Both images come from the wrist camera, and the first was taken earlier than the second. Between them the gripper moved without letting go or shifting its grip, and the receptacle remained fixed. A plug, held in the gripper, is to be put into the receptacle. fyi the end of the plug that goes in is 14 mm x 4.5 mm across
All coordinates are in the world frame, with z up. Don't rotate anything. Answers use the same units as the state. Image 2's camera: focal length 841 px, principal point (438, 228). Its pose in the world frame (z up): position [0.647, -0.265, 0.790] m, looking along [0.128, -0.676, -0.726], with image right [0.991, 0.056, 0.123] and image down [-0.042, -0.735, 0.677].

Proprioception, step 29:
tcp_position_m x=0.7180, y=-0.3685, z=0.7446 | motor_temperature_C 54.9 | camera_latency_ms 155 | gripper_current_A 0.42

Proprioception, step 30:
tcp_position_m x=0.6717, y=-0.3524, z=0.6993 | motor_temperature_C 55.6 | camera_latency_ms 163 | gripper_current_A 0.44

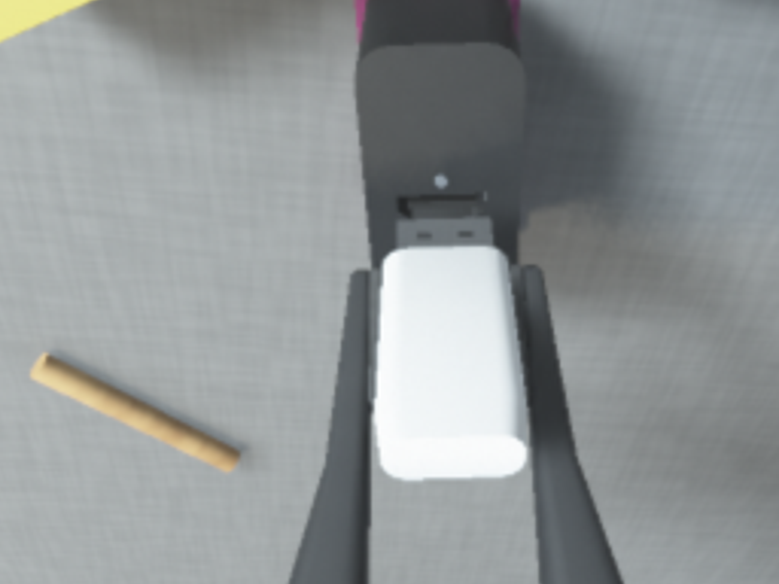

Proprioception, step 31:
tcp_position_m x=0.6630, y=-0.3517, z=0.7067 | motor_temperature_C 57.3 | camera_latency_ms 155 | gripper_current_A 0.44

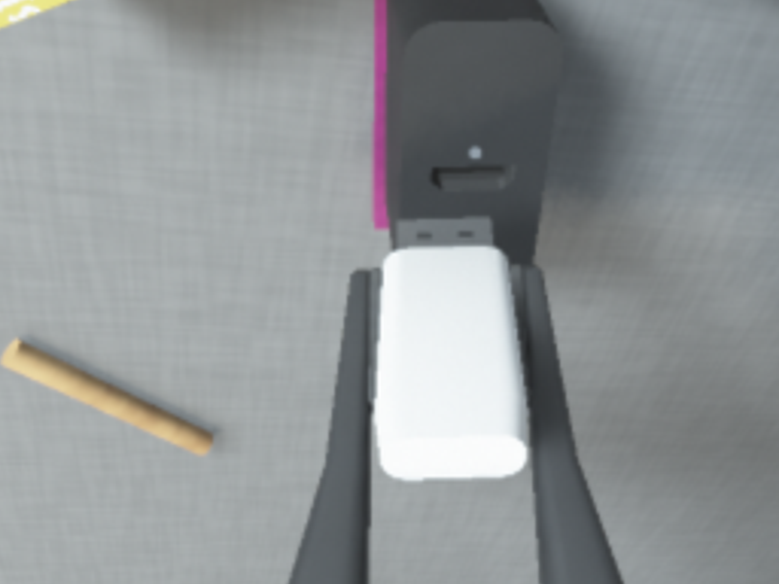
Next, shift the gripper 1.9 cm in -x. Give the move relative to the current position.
x=-0.0190, y=0.0000, z=0.0000
